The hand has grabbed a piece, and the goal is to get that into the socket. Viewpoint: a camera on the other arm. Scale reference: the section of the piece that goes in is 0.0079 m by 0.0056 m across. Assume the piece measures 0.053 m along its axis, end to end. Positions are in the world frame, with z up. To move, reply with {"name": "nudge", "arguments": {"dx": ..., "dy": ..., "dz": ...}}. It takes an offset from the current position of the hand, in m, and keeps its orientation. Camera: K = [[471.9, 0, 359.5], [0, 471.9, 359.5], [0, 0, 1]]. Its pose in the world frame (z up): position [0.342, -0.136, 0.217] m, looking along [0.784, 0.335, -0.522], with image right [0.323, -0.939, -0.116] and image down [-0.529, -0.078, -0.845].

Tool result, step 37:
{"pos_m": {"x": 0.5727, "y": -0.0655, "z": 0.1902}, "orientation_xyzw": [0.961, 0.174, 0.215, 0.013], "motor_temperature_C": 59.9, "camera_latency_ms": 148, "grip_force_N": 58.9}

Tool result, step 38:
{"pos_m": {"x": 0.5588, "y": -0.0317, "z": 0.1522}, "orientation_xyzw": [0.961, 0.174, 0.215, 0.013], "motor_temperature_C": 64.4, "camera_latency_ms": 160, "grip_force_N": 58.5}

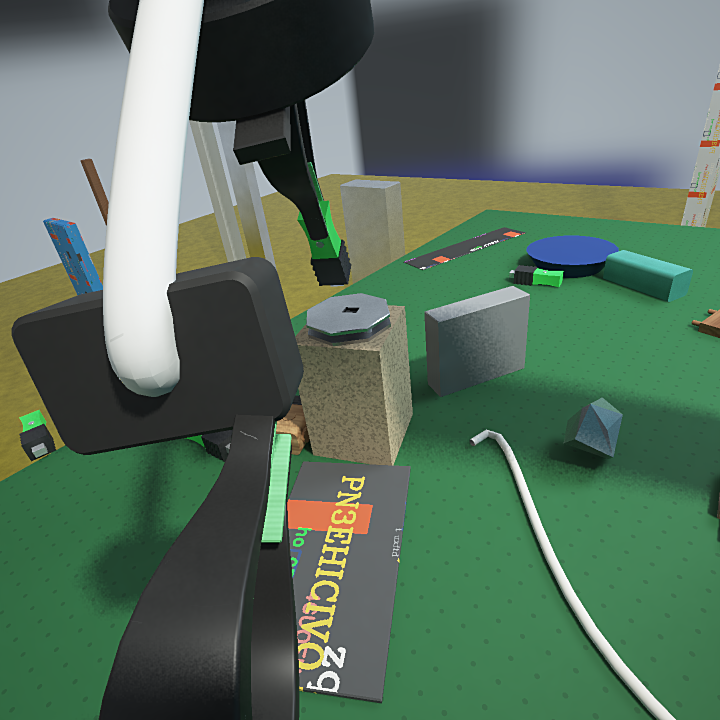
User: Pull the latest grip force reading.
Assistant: 58.5 N
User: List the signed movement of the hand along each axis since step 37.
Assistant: {"x": -0.0139, "y": 0.0338, "z": -0.0380}
